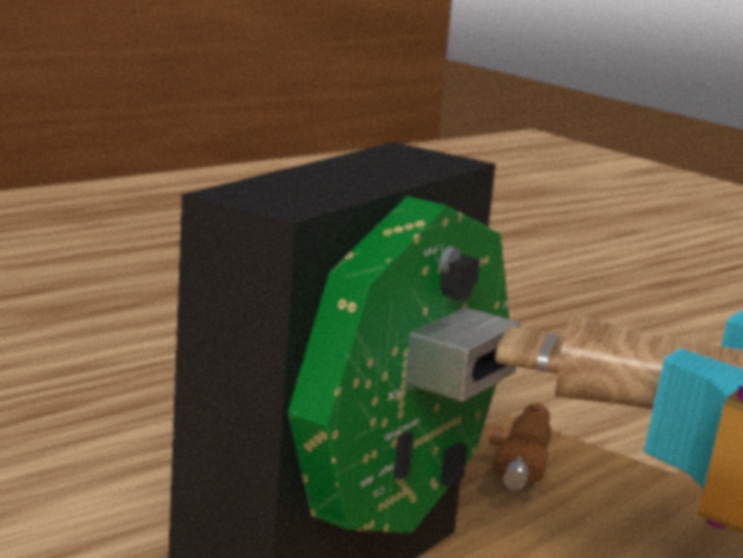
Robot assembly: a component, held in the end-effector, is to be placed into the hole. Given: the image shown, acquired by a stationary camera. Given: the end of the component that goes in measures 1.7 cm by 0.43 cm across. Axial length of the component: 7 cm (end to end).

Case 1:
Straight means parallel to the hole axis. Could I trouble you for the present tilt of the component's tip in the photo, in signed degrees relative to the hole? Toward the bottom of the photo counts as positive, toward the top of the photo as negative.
+6°
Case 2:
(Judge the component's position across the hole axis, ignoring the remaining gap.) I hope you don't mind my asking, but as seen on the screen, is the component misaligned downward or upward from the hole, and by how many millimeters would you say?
Upward, 4.5 mm
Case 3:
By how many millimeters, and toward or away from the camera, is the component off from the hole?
3.8 mm toward the camera.
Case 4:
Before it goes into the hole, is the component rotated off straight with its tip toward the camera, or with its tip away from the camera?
It's rotated with its tip toward the camera.
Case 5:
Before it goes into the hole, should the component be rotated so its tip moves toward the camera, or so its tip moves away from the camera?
It should be rotated so its tip moves away from the camera.
